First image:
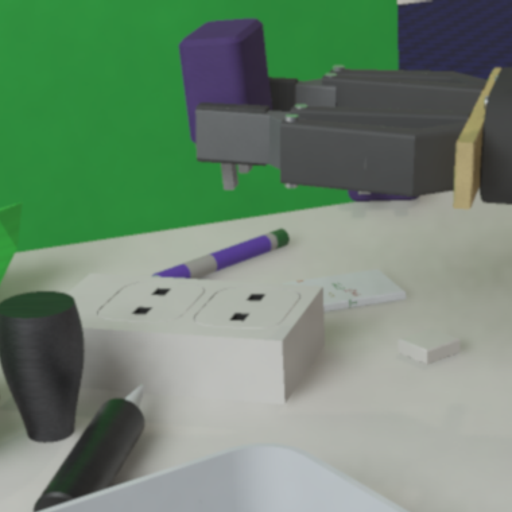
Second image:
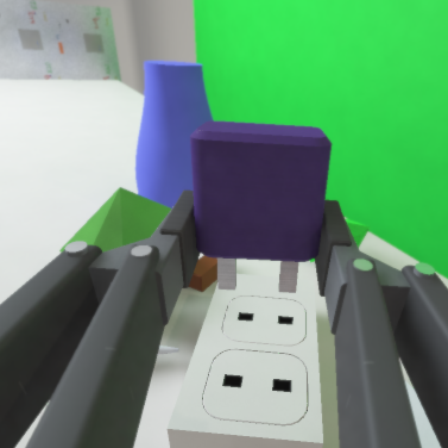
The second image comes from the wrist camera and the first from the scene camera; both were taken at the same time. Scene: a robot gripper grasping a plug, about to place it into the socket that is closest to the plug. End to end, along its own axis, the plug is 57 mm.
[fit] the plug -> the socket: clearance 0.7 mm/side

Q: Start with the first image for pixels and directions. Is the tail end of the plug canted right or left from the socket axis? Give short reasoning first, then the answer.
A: Tip at (238, 179)
50 mm back along its center line: (223, 47)
If it were straight, that would be at (231, 47)
The difference has a component of 8.3 px left
At about 2.72 px/mm, that's 8.3 / 2.72 = 3.1 mm
Its tail end leans asin(3.1 / 50) = 4° that way, so its tip points right
Answer: left
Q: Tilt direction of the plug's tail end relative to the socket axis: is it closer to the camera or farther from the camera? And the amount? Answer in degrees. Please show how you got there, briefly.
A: If it were straight, the plug would be seen about 74° from end-on
It's seen about 75° from end-on
Its tail end leans 75 - 74 = 1° farther from the camera, so its tip points closer to the camera
Answer: farther, 1°
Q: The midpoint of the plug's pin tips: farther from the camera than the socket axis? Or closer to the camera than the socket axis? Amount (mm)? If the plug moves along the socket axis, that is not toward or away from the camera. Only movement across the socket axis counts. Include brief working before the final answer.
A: The first image: tip at (238, 179), socket at (247, 306)
The second image: tip at (257, 288), socket at (257, 383)
Let g be the gap along the axis, d the offset away from the first image's camera, and s the offset to the right in the first image
s ≈ -0.7 mm
In the first image it looks 48.7 mm out along the axis: 0.94 g + 0.35 d = 48.7
In the second image it looks -1.8 mm across the axis (right is positive): 0.97 d + 0.25 s = -1.8
Solving: g = 52.4 mm, d = -1.7 mm
Answer: closer, 1.7 mm
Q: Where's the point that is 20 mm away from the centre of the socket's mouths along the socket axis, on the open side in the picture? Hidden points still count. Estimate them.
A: (245, 259)
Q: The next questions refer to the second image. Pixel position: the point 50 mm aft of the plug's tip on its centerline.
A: (262, 152)
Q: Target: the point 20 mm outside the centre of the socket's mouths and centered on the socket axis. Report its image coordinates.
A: (259, 351)
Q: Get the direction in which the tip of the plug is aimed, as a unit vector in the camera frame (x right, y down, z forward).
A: [-0.06, 0.90, 0.44]
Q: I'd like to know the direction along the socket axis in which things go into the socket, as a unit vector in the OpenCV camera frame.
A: [-0.07, 0.87, 0.49]
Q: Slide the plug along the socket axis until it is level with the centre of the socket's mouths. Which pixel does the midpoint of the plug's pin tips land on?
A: (253, 382)
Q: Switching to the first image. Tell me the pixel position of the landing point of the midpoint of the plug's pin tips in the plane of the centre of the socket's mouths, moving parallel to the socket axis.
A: (246, 308)
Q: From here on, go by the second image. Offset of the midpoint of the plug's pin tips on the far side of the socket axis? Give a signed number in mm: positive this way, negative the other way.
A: 0.3
